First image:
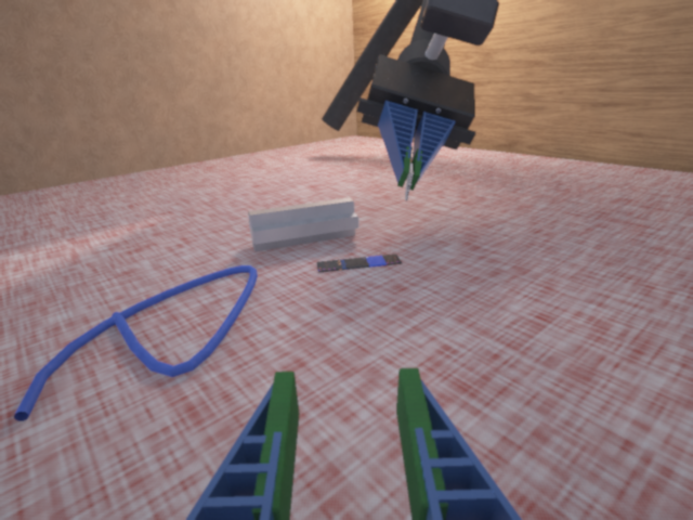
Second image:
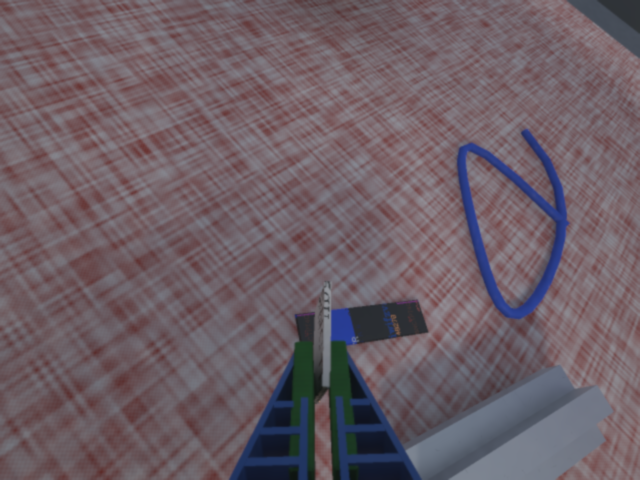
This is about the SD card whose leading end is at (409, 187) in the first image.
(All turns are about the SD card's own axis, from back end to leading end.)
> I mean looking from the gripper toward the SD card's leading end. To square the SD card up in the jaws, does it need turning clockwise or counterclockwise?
counterclockwise
